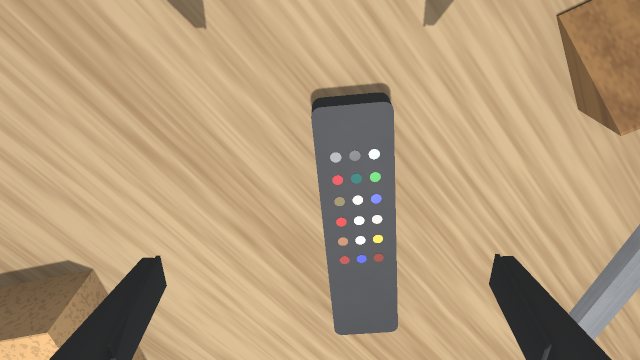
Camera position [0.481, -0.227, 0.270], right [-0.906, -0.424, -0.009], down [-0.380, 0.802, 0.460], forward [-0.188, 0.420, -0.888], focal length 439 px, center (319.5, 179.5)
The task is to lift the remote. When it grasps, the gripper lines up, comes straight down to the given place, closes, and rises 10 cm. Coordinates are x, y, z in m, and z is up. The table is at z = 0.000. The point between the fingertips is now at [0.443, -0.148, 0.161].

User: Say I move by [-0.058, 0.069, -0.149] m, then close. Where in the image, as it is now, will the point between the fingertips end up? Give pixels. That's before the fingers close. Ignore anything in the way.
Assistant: [357, 232]

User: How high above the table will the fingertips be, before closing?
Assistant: 0.012 m

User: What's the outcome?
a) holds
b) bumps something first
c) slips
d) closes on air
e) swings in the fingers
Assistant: a

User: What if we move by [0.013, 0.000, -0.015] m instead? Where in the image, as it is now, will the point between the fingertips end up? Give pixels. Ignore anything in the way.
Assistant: [291, 228]
